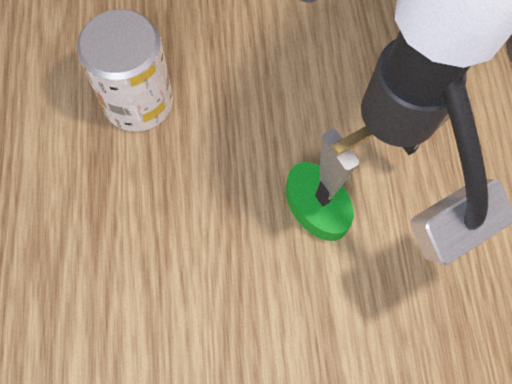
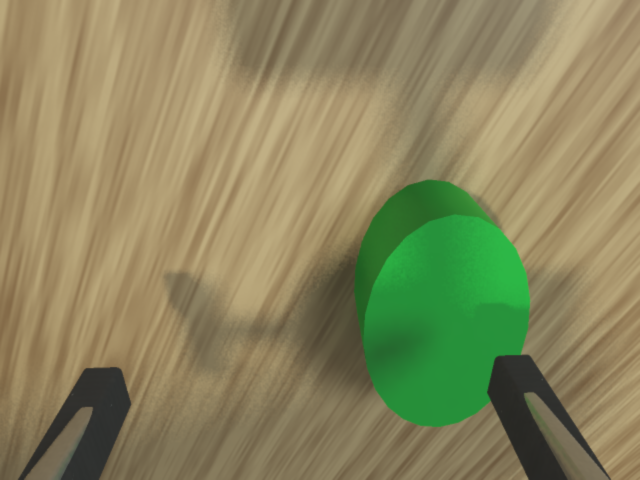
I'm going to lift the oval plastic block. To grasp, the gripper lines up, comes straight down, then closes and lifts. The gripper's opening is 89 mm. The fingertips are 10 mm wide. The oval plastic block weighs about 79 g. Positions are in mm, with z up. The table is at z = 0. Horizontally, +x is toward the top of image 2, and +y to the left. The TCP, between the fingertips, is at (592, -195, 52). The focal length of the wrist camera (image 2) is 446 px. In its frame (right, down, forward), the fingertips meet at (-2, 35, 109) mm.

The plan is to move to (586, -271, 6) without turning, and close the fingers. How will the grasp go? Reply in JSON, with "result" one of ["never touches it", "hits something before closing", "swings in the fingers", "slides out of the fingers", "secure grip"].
{"result": "hits something before closing"}
